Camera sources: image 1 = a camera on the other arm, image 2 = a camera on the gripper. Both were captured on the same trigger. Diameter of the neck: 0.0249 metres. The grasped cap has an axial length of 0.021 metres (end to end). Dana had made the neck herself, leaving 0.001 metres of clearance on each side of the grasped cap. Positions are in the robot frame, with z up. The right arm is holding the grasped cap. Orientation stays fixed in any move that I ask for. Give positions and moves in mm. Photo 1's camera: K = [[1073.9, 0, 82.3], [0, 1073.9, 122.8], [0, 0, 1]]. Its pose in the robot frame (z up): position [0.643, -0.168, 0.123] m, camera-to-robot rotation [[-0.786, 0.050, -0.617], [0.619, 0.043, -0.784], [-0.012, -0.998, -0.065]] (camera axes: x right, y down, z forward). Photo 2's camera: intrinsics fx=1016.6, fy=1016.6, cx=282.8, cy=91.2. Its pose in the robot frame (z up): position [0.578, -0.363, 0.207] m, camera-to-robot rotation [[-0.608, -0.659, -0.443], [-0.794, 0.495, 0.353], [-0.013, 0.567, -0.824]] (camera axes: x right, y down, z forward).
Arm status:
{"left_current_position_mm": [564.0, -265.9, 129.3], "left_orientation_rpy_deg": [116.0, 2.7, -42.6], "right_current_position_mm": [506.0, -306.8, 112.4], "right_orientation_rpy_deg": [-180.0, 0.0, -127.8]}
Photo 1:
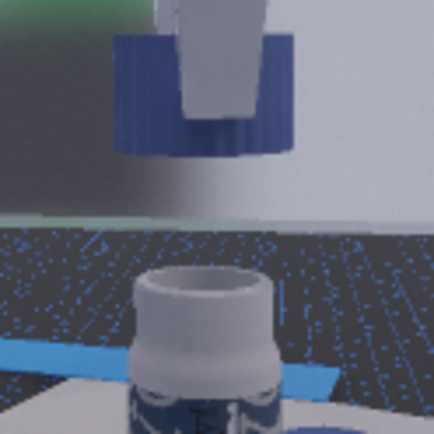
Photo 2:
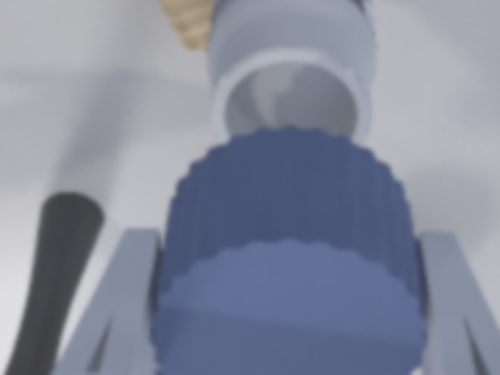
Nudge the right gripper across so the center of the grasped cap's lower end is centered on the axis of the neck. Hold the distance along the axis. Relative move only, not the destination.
[0.0, 0.0, 0.0]

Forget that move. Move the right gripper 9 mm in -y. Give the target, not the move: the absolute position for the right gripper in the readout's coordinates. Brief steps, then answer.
Now at [506.0, -306.8, 112.4]
Move by [0.0, -9.0, 0.0]
x: 506.0 + 0.0 = 506.0
y: -306.8 - 9.0 = -315.8
z: 112.4 + 0.0 = 112.4
So: [506.0, -315.8, 112.4]
